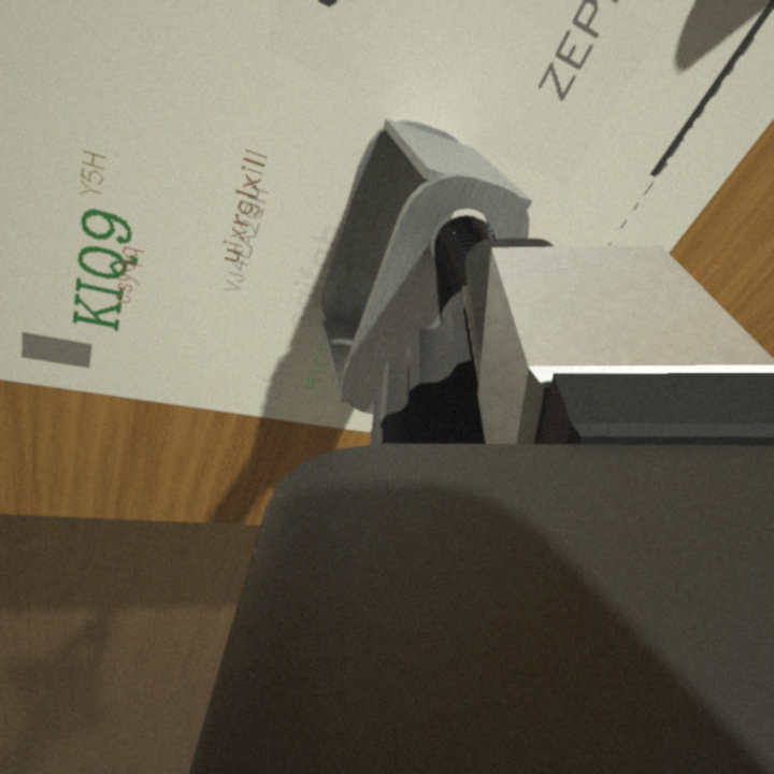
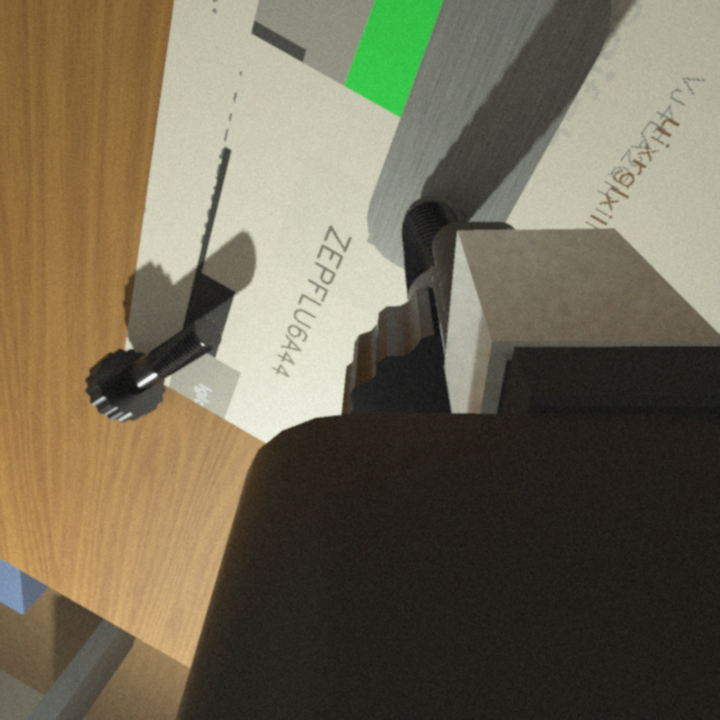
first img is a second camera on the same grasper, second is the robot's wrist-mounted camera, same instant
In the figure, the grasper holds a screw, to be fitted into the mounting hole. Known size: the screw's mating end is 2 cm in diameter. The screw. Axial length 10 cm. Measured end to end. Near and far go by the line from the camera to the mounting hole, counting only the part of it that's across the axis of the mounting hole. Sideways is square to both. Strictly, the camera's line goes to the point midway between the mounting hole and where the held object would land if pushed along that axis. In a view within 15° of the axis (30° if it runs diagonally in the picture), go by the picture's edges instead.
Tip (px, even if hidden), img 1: (464, 244)
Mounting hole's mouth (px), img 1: (460, 239)
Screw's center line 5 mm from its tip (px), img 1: (465, 250)
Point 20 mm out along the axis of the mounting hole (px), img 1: (483, 269)
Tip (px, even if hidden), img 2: (429, 227)
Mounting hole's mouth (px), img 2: (431, 225)
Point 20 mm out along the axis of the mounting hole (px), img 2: (420, 243)
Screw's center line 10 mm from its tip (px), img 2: (432, 238)
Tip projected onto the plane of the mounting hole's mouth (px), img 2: (431, 224)
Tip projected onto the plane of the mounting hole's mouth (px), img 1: (461, 240)

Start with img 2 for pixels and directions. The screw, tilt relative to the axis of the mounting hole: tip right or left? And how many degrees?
Left, 15°

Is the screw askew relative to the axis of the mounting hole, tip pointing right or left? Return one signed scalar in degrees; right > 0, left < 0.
-15

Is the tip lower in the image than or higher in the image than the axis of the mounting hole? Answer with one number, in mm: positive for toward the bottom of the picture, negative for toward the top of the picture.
-0.2

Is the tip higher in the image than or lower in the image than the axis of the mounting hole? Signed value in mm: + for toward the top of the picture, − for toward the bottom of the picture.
0.2

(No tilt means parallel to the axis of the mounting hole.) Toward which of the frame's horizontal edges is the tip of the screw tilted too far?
Toward the top edge

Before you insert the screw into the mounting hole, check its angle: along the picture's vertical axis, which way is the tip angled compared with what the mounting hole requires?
Up

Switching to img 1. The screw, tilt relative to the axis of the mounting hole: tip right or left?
Right
